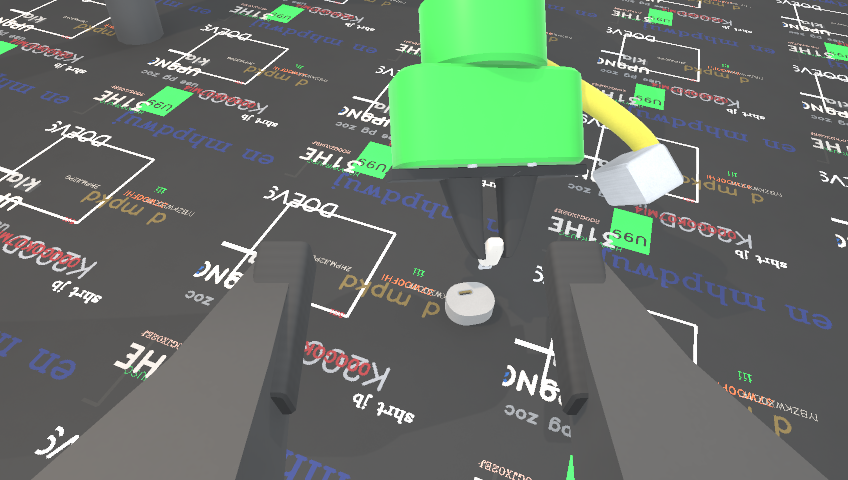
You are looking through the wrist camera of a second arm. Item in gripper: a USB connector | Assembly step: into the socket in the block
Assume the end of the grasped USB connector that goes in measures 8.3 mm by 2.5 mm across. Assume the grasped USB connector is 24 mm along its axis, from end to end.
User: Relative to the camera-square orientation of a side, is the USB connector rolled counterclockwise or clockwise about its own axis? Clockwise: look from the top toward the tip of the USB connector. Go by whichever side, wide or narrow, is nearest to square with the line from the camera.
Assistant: counterclockwise
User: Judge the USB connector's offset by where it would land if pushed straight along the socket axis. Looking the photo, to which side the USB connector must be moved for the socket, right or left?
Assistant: Left
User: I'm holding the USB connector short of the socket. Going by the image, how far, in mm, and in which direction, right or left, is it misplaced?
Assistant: 9 mm, right
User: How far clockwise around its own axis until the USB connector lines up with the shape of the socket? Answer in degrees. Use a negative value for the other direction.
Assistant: 0
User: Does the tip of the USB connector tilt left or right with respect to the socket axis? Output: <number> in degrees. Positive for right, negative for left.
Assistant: -7
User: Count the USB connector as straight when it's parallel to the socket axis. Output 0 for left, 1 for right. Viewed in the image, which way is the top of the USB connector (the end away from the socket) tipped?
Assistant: 1
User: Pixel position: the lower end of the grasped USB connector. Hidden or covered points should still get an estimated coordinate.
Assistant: x=484, y=267
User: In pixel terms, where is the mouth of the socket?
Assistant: x=465, y=292
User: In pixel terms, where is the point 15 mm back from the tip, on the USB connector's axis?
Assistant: x=491, y=251
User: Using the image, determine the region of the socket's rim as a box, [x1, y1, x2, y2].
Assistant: [458, 290, 472, 295]
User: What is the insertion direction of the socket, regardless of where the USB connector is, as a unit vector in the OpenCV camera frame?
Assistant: [-0.06, 0.69, 0.72]
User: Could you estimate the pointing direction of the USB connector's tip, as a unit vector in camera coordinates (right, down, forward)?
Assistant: [-0.17, 0.63, 0.76]
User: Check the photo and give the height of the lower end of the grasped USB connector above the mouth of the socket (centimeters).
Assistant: 2.5
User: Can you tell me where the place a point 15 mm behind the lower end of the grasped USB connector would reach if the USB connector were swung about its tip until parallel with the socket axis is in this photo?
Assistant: x=488, y=250
